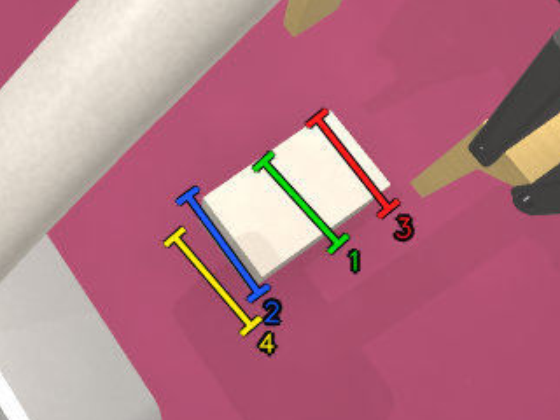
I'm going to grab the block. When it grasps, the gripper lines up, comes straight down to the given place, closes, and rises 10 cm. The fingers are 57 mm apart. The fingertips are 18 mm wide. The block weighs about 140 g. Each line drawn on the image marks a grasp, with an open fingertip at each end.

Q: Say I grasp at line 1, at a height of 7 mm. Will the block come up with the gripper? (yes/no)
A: yes
